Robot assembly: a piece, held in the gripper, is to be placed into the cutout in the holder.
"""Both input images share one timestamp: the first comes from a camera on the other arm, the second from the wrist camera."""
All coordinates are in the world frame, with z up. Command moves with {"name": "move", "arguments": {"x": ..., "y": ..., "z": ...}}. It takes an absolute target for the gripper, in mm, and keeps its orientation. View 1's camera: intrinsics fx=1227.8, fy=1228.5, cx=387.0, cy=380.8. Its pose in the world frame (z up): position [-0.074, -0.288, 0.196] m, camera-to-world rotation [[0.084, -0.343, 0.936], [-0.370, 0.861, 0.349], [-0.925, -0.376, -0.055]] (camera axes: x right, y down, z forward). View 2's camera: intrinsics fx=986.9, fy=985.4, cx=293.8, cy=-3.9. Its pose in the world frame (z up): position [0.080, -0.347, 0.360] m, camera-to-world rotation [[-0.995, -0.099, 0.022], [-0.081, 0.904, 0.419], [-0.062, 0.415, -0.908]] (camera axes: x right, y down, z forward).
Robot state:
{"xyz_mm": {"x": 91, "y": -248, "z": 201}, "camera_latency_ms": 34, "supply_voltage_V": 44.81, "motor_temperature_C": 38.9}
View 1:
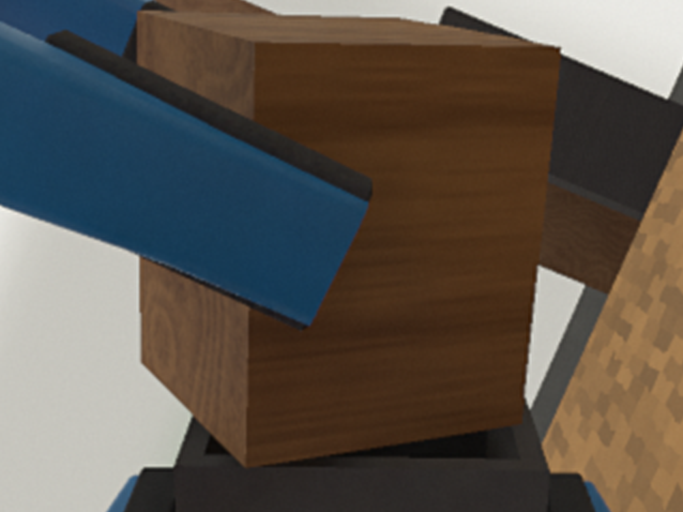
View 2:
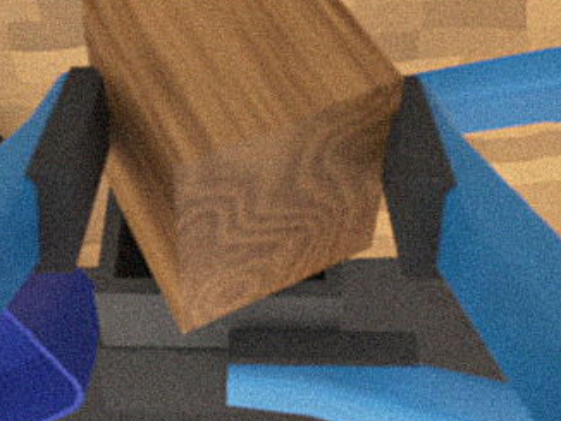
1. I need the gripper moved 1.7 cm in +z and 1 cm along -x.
{"name": "move", "arguments": {"x": 81, "y": -248, "z": 218}}
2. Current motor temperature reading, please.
38.9 C
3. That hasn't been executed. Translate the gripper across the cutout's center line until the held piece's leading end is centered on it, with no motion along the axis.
{"name": "move", "arguments": {"x": 94, "y": -250, "z": 196}}
